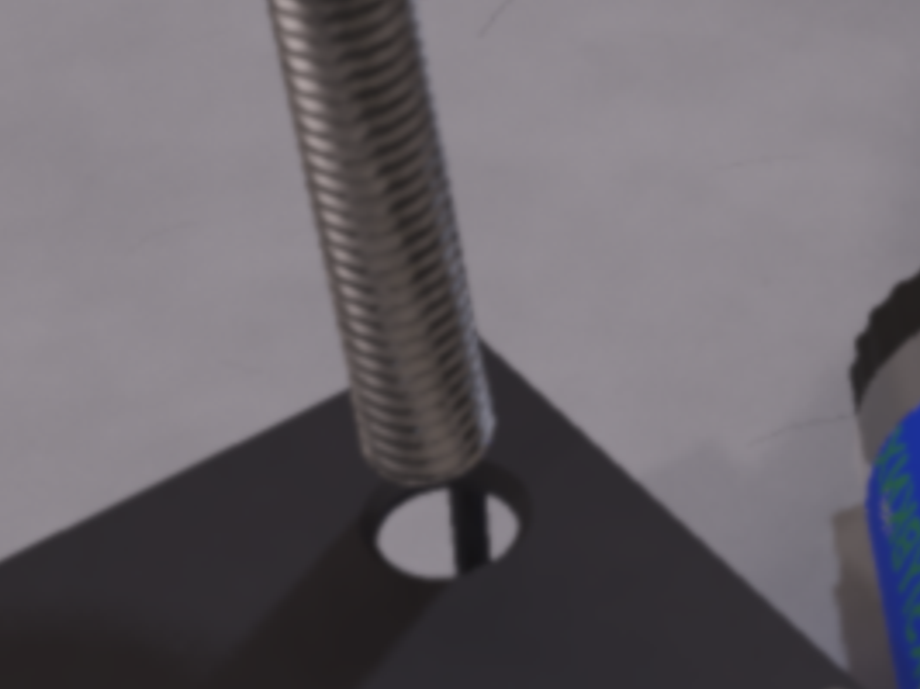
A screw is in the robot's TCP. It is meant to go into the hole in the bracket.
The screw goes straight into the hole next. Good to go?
Not yet. Swing the screw's tail end 4° to the right and 9° away from the viewer, pivoting on its tip. Move the screw 1.3 mm to the right. Then push it straight in.
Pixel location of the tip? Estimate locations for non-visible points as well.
(428,437)
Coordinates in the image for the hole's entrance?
(446,516)
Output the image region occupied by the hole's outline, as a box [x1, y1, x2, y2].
[376, 468, 516, 565]
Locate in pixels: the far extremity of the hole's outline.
(442,468)
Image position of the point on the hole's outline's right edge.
(516,507)
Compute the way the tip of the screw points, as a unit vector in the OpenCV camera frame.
[0.03, 0.78, 0.62]
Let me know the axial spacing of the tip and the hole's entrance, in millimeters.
12.4
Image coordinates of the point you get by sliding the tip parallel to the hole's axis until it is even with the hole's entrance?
(435,516)
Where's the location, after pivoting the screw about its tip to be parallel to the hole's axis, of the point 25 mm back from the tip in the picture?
(414,271)
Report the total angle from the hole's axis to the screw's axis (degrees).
10
